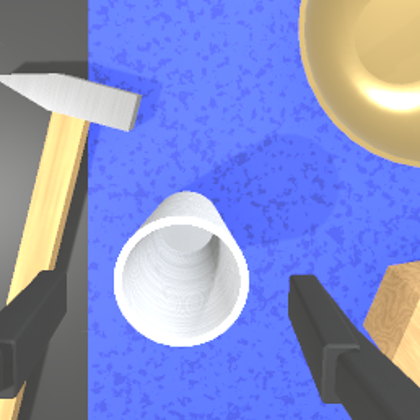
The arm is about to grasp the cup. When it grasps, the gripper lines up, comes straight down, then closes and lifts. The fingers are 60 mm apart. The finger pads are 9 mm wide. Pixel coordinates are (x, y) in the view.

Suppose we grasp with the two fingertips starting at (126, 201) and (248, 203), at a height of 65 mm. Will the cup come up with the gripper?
No
